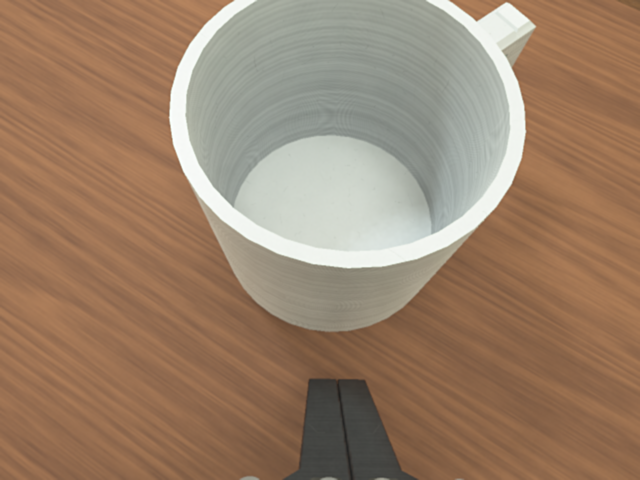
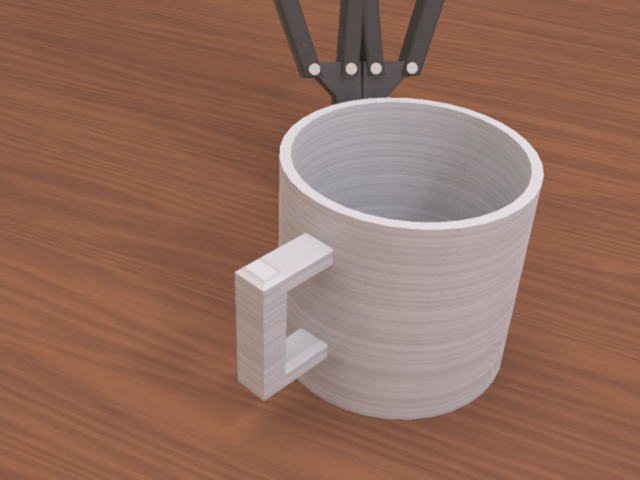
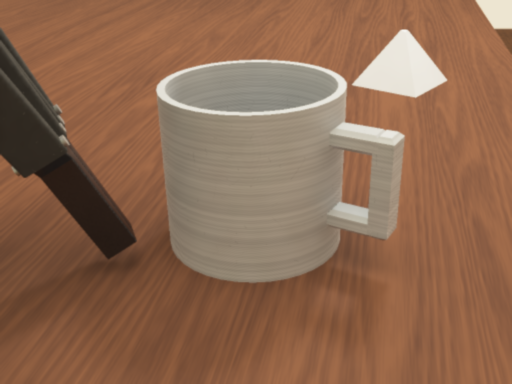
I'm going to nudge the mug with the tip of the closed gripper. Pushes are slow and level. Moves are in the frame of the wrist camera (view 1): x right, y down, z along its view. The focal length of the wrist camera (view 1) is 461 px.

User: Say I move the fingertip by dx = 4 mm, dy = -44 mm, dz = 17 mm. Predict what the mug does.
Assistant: It slides along with almost no turn.
